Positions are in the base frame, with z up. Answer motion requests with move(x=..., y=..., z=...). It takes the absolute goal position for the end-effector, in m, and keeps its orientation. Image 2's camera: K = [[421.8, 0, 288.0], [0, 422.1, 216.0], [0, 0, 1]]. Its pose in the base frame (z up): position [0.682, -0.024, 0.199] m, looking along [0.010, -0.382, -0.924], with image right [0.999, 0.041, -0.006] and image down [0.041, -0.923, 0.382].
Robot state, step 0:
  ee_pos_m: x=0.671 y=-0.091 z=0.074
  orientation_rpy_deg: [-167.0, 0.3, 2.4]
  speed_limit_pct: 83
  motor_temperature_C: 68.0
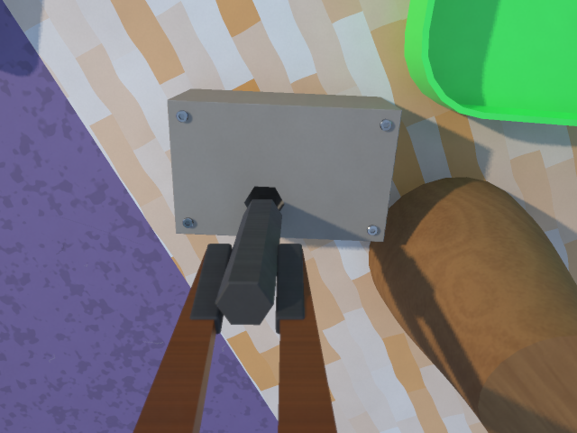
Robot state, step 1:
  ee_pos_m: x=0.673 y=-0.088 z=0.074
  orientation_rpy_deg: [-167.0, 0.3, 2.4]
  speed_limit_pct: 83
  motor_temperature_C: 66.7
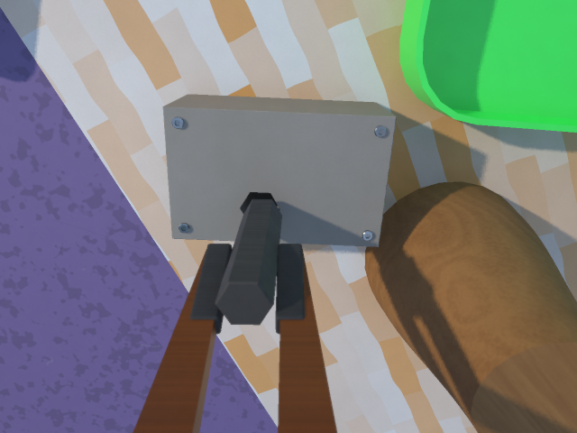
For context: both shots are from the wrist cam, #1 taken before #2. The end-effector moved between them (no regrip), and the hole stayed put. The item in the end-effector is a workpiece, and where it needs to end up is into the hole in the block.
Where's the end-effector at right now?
x=0.673 y=-0.088 z=0.074
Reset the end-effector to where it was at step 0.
move(x=0.671, y=-0.091, z=0.074)
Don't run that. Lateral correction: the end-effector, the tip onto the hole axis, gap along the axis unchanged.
move(x=0.672, y=-0.087, z=0.074)
